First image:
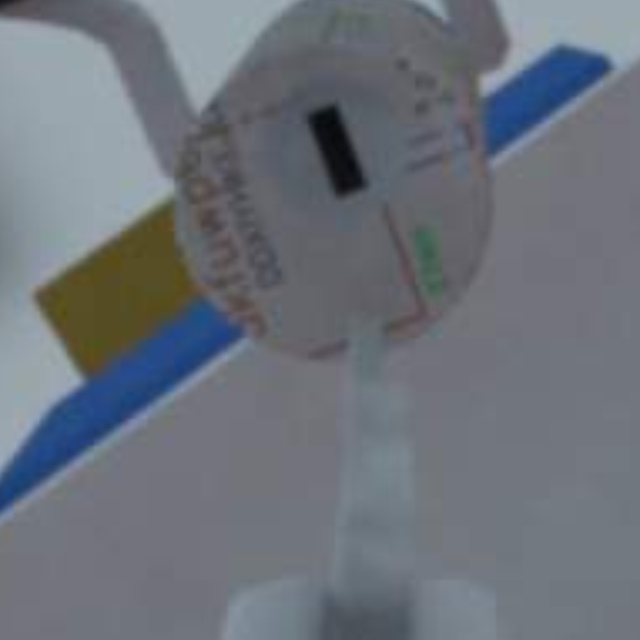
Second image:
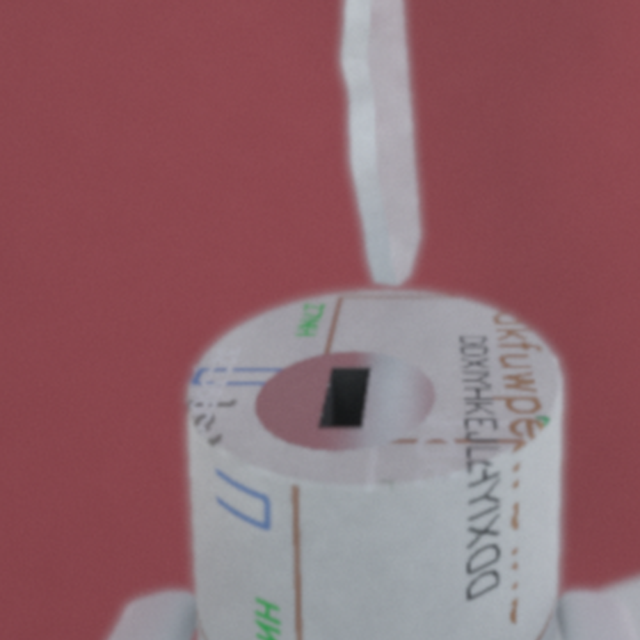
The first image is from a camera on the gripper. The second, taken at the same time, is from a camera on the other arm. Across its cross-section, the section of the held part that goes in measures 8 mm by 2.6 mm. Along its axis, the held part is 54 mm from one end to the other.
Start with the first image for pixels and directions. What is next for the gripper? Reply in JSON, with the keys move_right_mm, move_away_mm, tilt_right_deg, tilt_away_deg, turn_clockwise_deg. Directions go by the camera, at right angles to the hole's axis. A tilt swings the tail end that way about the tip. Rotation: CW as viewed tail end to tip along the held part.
{"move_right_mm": -6.3, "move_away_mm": -14.9, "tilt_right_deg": -3, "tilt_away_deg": 2, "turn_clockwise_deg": -26}
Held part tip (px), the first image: [365, 328]
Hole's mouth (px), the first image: [336, 150]
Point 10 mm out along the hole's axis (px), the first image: [326, 184]
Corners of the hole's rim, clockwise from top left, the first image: [304, 114], [336, 102], [368, 187], [336, 199]
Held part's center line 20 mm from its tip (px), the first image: [364, 433]
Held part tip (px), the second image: [392, 279]
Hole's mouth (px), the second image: [346, 396]
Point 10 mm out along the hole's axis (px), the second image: [344, 275]
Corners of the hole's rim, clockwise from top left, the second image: [331, 367], [371, 367], [362, 429], [317, 429]
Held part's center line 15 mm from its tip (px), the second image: [379, 127]
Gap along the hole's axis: 2.7 mm
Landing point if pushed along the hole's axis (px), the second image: [392, 305]
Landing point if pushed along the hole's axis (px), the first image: [367, 316]
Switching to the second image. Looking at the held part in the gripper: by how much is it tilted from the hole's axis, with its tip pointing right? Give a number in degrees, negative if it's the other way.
4
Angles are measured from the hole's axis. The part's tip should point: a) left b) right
a
